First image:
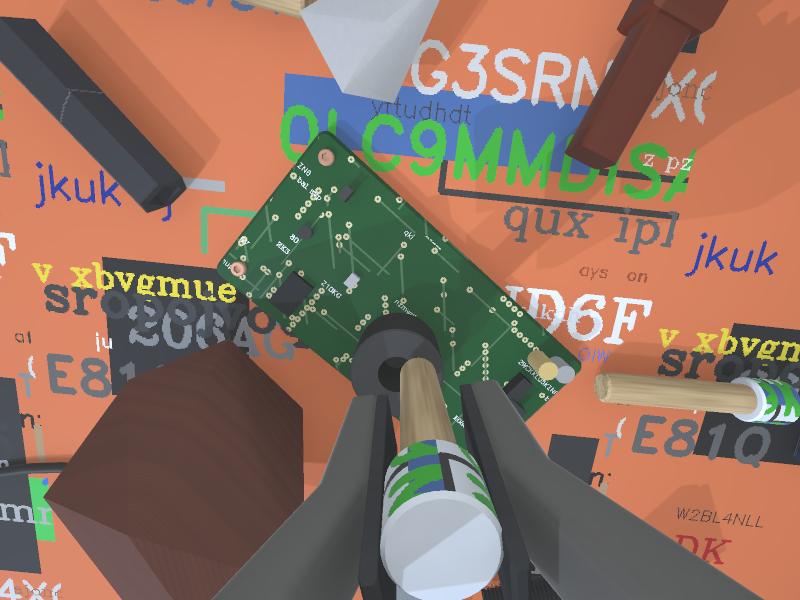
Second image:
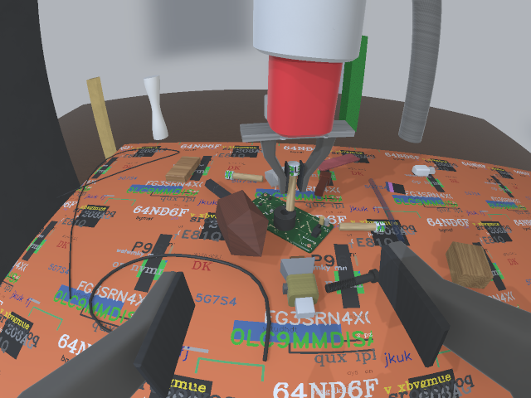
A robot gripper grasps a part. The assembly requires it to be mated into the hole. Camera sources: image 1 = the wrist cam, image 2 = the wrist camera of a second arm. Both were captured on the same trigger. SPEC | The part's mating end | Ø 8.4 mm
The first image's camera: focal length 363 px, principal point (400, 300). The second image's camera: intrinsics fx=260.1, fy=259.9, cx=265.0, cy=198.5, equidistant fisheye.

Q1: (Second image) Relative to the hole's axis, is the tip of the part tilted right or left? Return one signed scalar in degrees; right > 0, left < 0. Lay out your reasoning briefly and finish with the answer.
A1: Tip at (290, 209)
50 mm back along its center line: (293, 163)
If it were straight, that would be at (293, 165)
The difference has a component of 0.2 px right
At about 1.1 px/mm, that's 0.2 / 1.1 = 0.2 mm
Its tail end leans asin(0.2 / 50) = 0° that way
=> 0
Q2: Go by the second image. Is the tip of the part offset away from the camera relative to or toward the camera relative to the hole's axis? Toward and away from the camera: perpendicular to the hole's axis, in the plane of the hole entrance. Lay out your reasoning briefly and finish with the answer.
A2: The second image: tip at (290, 209), hole at (285, 212)
The first image: tip at (417, 374), hole at (396, 374)
Let g be the gap along the axis, d the offset away from the second image's camera, and s the offset to the right in the second image
s ≈ 4.8 mm
In the second image it looks 2.9 mm out along the axis: 0.78 g + 0.63 d - 0.01 s = 2.9
In the first image it looks -0.4 mm out along the axis: 0.41 g - 0.91 d + 0.08 s = -0.4
Solving: g = 2.3 mm, d = 1.9 mm
=> Away
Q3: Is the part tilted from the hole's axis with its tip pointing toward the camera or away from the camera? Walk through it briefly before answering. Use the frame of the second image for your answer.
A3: If it were straight, the part would be seen about 52° from end-on
It's seen about 56° from end-on
Its tail end leans 56 - 52 = 4° away from the camera, so its tip points toward the camera
=> Toward
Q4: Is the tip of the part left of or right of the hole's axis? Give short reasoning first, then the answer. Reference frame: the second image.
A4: Tip at (290, 209), hole at (285, 212)
Gap along the axis ≈ 2.2 mm
Pushed straight in, it lands at (289, 211)
Its miss has a component of 4.8 px right
Scale that way ≈ 0.99 px/mm
Offset = 4.8 / 0.99 = 4.8 mm
=> Right
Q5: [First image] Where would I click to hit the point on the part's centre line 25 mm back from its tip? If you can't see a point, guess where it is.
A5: (425, 424)
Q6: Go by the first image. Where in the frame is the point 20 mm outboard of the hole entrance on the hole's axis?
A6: (394, 418)
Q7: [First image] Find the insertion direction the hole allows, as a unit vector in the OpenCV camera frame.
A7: [0.02, -0.21, 0.98]
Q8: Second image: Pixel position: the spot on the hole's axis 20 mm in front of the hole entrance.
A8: (286, 195)
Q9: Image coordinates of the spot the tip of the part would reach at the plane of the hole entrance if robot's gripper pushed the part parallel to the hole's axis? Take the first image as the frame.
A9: (417, 370)
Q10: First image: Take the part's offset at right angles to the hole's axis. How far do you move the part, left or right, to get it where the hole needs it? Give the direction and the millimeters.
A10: 5.0 mm left
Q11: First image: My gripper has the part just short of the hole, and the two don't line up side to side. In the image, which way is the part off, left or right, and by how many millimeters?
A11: Right, 5.0 mm
